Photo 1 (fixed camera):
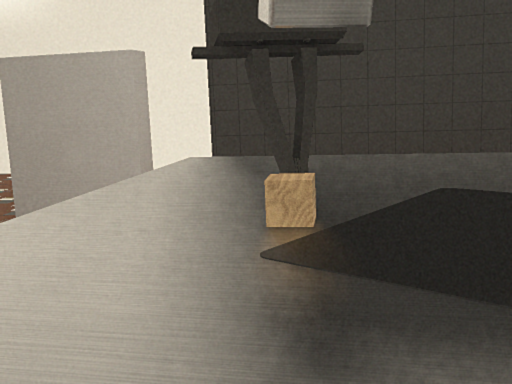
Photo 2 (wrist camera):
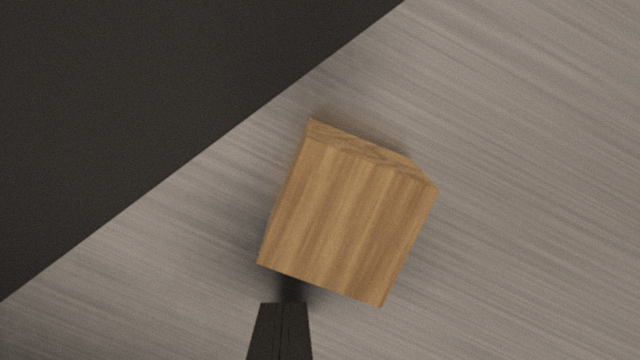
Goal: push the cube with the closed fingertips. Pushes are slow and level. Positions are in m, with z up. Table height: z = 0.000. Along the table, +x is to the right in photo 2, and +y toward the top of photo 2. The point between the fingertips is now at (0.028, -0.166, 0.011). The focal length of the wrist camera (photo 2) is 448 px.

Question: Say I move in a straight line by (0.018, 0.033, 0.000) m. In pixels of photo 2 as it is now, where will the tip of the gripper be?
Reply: (355, 208)

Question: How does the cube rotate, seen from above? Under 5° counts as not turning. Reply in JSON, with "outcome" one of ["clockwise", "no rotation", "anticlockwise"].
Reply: {"outcome": "anticlockwise"}
